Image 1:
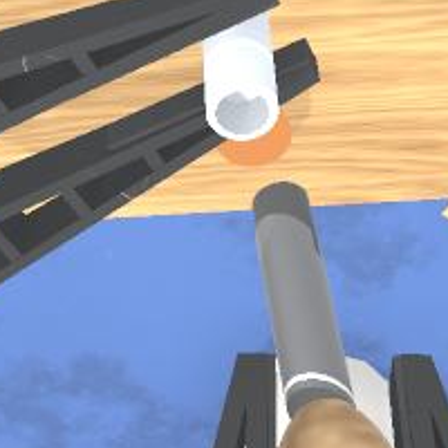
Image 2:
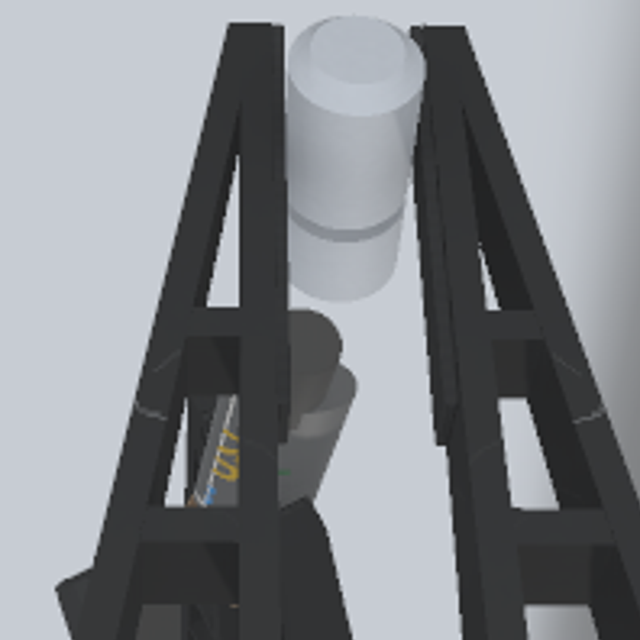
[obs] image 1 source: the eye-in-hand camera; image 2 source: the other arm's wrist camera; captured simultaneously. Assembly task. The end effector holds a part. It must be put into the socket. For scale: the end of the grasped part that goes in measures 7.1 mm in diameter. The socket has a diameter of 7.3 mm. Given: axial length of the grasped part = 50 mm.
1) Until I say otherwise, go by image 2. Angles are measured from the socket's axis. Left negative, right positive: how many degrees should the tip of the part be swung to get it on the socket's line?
-7°
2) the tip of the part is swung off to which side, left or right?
right
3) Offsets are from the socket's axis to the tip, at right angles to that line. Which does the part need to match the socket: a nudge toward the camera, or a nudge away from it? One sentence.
It needs a nudge toward the camera.
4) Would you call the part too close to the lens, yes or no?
No
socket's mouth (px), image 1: [242, 113]
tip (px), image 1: [279, 200]
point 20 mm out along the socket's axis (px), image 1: [250, 216]
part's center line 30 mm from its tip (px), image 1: [321, 403]
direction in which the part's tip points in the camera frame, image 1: [-0.16, -0.83, 0.54]
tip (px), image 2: [304, 340]
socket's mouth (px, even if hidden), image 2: [336, 255]
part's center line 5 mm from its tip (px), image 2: [295, 368]
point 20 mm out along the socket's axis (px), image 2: [322, 388]
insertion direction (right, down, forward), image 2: [0.03, -0.67, -0.75]
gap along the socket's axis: 17.3 mm
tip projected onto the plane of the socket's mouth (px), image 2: [314, 222]
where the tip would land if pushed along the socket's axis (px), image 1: [270, 112]
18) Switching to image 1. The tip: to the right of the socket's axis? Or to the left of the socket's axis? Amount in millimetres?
right, 3.7 mm
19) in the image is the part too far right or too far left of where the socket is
too far right
